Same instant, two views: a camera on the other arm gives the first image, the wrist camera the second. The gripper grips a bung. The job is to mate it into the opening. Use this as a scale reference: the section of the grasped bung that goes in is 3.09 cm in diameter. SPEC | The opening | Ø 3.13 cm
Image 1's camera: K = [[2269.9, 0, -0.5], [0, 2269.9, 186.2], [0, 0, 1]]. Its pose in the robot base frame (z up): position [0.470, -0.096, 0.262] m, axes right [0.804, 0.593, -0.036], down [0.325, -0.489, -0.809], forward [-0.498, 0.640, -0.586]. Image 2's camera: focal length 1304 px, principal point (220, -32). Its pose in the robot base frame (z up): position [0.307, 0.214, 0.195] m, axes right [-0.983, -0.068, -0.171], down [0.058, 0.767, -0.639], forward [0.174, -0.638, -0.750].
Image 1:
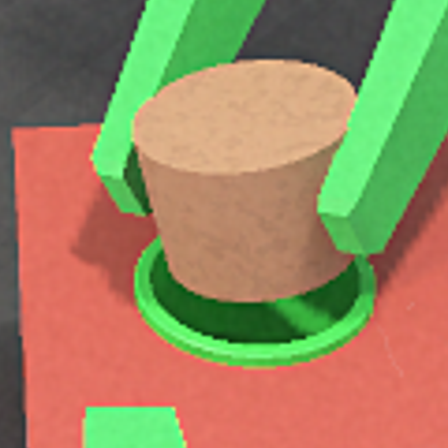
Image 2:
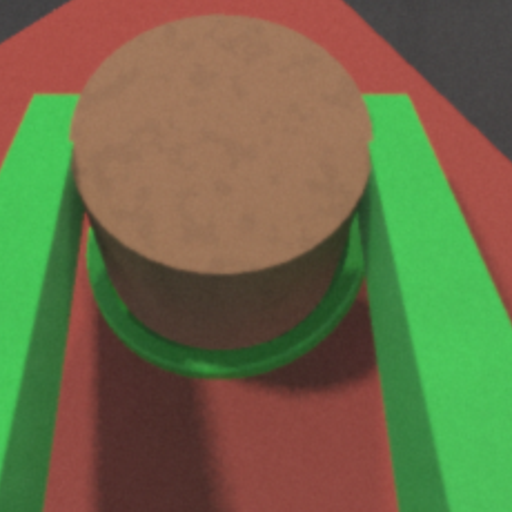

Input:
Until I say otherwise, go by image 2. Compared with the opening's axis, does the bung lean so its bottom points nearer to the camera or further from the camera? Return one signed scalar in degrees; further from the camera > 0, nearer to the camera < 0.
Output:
3
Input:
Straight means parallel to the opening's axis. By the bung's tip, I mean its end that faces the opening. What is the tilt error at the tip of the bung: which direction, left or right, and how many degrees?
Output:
Left, 9°
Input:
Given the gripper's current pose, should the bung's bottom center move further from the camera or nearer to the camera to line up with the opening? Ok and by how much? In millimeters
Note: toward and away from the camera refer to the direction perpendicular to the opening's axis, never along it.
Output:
further, 2.5 mm
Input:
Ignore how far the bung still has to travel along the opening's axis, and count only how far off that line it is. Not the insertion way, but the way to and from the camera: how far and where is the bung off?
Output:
2.5 mm too close to the camera
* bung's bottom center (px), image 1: (262, 247)
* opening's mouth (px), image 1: (254, 278)
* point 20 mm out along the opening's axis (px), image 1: (258, 168)
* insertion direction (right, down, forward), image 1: [0.04, 0.81, 0.59]
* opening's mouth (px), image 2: (225, 233)
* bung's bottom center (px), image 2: (220, 237)
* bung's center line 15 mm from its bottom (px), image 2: (220, 172)
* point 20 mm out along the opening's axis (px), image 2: (195, 147)
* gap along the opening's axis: 3.9 mm
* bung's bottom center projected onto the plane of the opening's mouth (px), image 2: (226, 252)
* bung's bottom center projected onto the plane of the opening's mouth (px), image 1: (261, 268)
